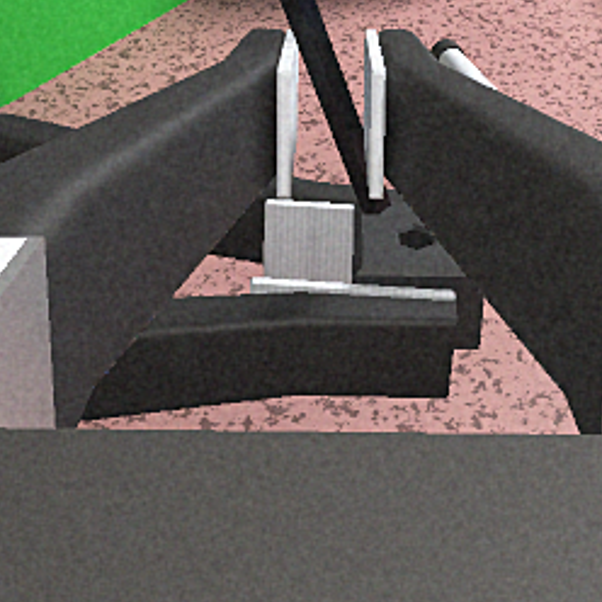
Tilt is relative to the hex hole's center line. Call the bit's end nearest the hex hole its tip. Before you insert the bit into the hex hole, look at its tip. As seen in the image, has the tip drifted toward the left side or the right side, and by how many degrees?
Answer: The right side, 19 degrees
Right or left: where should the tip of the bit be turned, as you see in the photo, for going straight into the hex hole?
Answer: left
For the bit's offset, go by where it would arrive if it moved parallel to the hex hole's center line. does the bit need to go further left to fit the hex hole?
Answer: no
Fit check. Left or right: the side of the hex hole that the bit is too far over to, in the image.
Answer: Left
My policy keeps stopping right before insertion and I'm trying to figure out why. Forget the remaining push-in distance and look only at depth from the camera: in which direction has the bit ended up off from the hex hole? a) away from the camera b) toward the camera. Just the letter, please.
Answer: b
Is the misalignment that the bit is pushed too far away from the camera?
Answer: No
